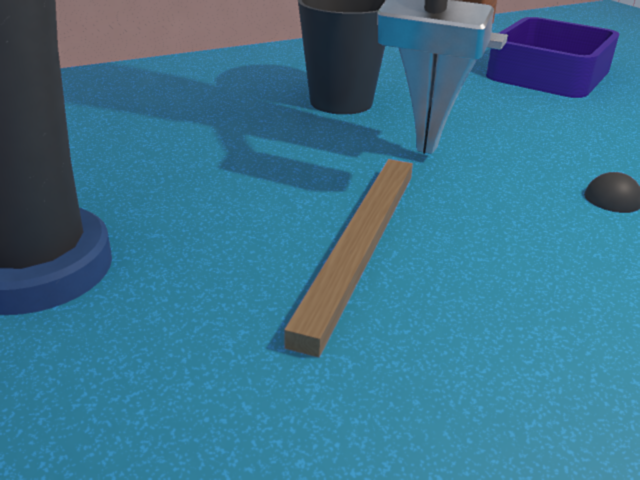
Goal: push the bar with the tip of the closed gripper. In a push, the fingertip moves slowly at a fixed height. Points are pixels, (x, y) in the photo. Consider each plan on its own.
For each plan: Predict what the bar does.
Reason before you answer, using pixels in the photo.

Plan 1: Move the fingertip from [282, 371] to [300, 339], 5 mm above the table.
Center of mass: [360, 238]
Looking along the push, its line passes 3 mm left of the center of mass.
That leaves almost no lever to turn it.
Answer: It slides along with almost no turn.

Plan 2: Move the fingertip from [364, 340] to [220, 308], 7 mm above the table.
Center of mass: [360, 238]
Looking along the push, its line passes 93 mm left of the center of mass.
Pushing on the left turns it clockwise.
Answer: It slides, and turns clockwise by about 25° (seen from above).
